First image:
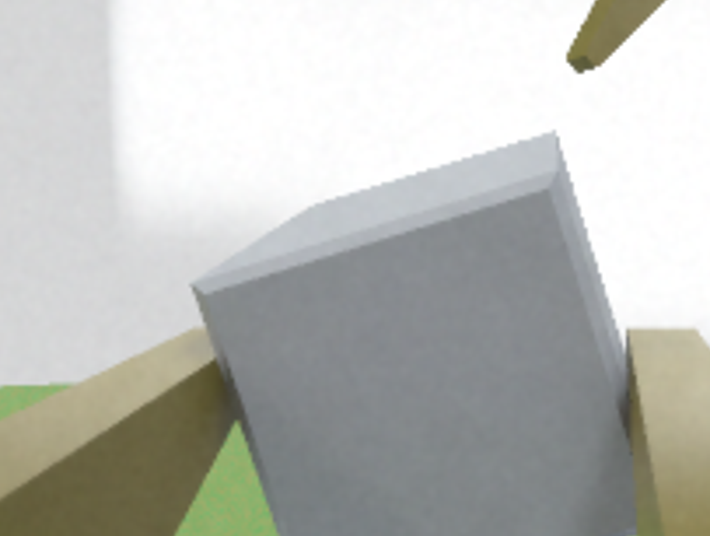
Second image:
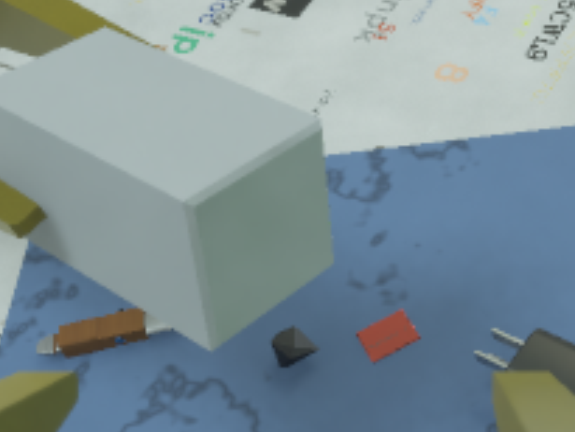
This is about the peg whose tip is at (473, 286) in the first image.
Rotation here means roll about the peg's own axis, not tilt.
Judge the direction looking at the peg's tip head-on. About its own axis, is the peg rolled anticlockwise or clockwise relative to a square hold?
clockwise
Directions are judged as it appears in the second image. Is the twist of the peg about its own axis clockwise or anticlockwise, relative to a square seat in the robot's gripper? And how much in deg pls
17 degrees clockwise
